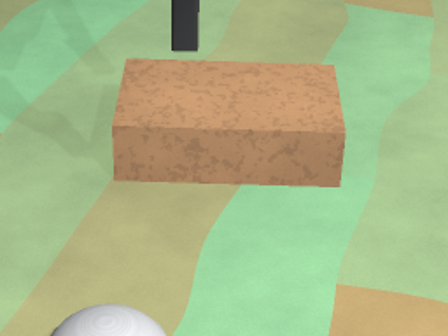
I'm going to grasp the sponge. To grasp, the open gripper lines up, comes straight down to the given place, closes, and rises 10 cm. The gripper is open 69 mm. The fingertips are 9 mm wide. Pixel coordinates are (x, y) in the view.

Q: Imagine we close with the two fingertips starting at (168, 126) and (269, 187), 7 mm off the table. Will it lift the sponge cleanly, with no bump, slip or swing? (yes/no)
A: no
